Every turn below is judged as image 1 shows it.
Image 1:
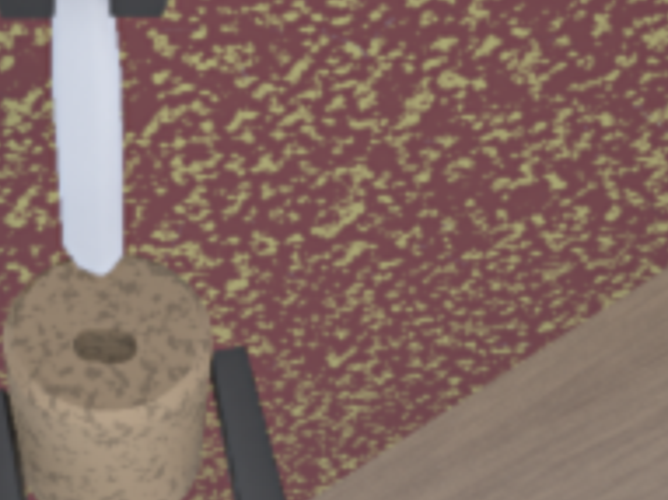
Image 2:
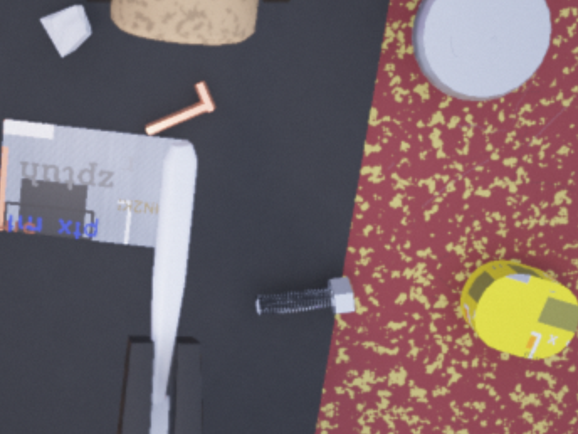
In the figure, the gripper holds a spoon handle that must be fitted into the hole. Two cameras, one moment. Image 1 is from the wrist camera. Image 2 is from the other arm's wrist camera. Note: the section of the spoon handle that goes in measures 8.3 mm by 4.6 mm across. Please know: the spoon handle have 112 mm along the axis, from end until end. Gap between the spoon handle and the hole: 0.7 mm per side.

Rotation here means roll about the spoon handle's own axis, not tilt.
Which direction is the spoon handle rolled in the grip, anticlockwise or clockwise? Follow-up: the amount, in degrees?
27° clockwise

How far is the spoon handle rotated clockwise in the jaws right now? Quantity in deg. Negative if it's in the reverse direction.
27
